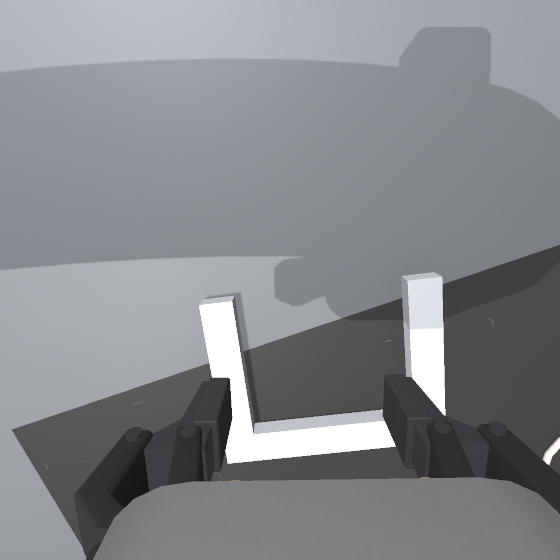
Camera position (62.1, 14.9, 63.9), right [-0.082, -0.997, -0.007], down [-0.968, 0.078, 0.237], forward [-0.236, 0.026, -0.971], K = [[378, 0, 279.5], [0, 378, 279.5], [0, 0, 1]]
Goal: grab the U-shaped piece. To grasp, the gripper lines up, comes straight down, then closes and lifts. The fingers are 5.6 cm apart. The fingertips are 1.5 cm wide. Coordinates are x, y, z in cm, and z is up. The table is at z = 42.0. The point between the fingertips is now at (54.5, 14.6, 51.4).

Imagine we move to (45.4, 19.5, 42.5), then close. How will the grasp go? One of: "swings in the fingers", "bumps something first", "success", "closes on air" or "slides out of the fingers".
bumps something first
